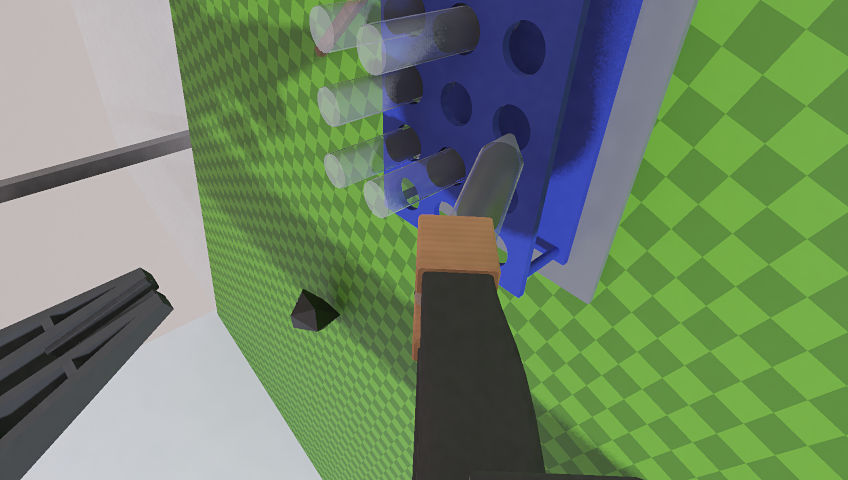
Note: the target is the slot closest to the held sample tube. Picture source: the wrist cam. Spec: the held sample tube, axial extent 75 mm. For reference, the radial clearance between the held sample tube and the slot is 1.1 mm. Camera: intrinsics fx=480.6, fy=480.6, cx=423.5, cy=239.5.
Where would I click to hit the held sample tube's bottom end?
[510, 138]

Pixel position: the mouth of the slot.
[510, 128]

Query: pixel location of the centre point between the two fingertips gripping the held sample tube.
[450, 265]

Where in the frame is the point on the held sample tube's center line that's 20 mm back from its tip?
[496, 172]

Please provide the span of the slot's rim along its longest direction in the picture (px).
49

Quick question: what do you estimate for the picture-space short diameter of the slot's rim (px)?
37

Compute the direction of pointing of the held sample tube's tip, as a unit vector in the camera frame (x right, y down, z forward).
[0.34, -0.70, 0.63]

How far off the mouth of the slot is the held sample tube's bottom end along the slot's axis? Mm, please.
6 mm

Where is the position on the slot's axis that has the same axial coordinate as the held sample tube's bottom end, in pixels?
[500, 133]

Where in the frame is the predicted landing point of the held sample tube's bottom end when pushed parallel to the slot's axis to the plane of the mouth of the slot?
[520, 133]

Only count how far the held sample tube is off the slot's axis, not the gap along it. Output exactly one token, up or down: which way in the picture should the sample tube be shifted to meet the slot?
up

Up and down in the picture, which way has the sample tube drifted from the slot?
Down

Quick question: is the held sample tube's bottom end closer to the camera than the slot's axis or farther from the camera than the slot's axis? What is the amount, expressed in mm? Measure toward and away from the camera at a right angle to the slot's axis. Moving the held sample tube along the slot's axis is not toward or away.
3 mm closer

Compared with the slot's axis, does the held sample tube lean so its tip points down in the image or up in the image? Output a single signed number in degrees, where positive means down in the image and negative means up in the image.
-24.5

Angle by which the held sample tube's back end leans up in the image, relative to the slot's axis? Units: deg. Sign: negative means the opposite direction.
-24.5

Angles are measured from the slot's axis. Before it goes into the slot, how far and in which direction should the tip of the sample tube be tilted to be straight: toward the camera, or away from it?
16.0° toward the camera

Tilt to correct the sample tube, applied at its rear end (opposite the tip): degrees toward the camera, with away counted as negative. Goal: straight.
-16.0°
